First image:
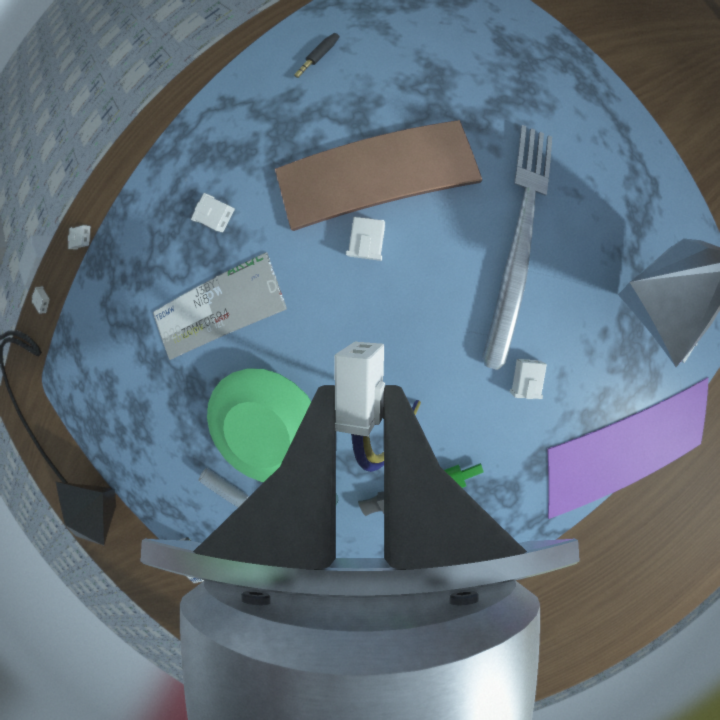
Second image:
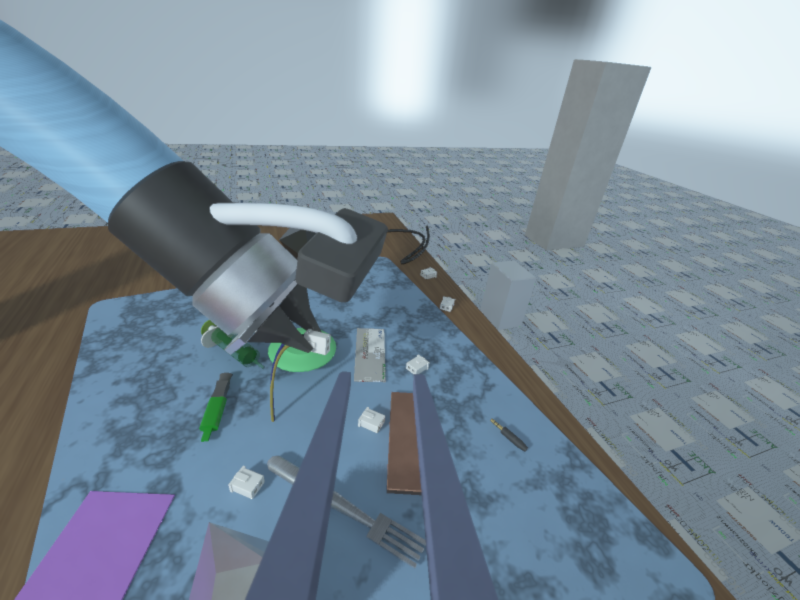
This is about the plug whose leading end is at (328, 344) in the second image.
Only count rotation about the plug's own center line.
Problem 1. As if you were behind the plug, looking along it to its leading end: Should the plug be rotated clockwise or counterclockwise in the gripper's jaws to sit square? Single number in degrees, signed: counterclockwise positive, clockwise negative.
-17.0
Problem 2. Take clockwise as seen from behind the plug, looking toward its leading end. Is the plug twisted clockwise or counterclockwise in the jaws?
counterclockwise
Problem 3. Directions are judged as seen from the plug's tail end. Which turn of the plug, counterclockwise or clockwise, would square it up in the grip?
clockwise
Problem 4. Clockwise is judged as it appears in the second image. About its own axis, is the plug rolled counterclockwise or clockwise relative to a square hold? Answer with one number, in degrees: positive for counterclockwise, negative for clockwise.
-17.0
